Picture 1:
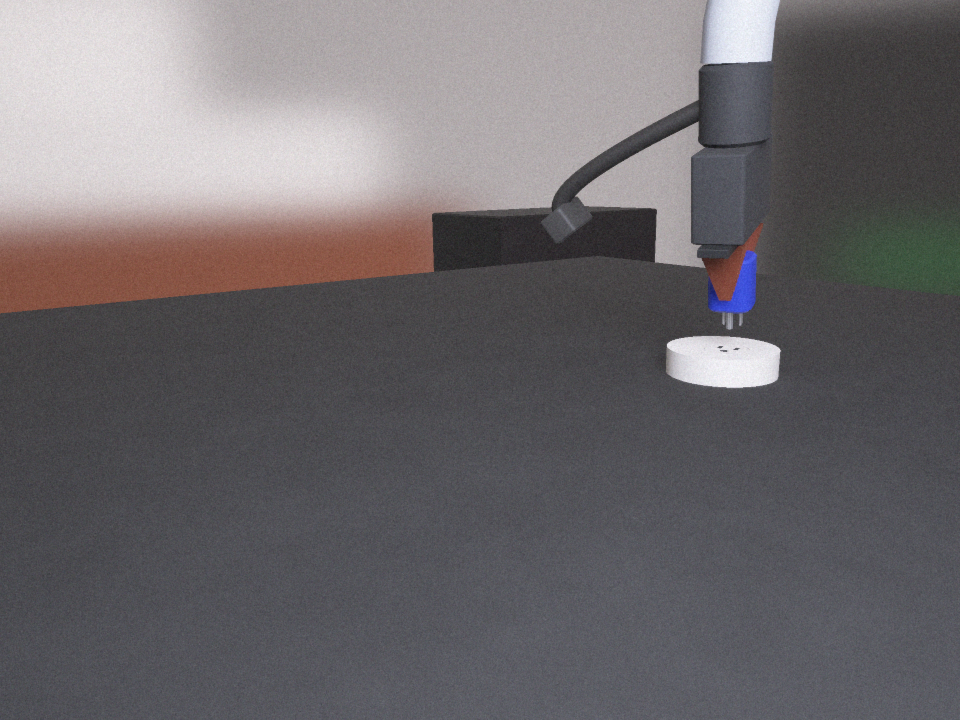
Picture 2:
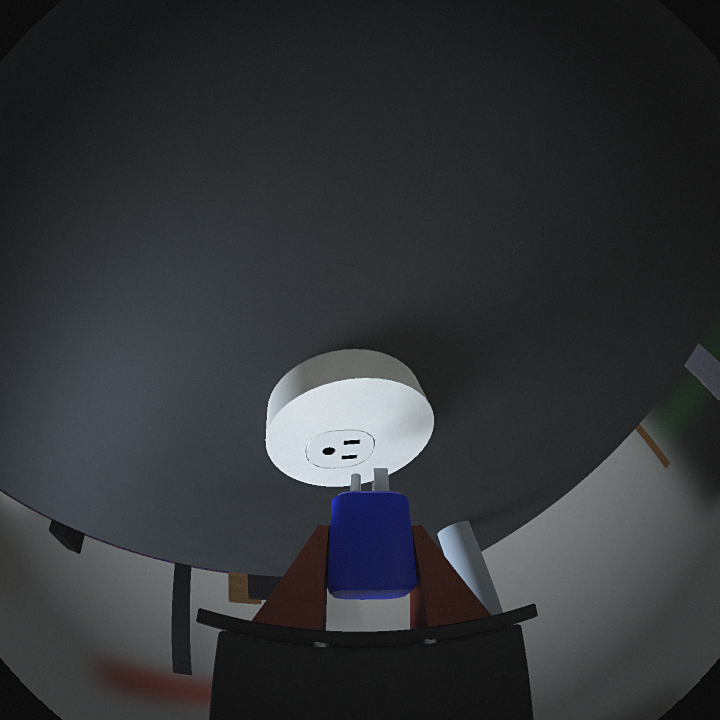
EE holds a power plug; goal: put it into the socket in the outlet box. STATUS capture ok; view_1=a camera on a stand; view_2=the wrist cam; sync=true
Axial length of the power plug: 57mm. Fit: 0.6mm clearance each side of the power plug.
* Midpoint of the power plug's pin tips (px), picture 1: (731, 326)
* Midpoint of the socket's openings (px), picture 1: (726, 349)
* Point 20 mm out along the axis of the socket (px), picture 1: (728, 323)
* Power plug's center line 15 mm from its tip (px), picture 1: (731, 307)
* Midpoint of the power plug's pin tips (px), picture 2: (368, 475)
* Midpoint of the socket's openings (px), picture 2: (340, 450)
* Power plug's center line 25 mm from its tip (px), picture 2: (369, 523)
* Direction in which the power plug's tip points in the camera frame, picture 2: [0.00, -0.58, 0.81]
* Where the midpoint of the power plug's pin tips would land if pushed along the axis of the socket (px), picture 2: (361, 448)
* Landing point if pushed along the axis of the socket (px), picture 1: (729, 346)
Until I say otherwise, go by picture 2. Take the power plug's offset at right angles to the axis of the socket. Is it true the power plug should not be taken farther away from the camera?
Yes
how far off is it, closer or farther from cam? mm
farther, 1.9 mm
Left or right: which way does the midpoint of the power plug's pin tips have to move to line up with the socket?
Left
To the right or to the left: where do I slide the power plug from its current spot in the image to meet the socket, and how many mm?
To the left, 10.7 mm
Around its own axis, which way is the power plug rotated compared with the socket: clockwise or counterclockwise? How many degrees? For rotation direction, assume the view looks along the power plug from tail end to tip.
4 degrees counterclockwise
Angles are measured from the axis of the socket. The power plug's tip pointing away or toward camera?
away
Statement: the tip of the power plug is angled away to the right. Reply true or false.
true
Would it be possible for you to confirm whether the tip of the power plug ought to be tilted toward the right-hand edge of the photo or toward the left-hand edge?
It ought to be tilted toward the left-hand edge.
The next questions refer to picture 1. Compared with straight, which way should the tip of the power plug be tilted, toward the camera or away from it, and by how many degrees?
Toward the camera, 10°
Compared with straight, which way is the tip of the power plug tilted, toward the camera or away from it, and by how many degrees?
Away from the camera, 10°
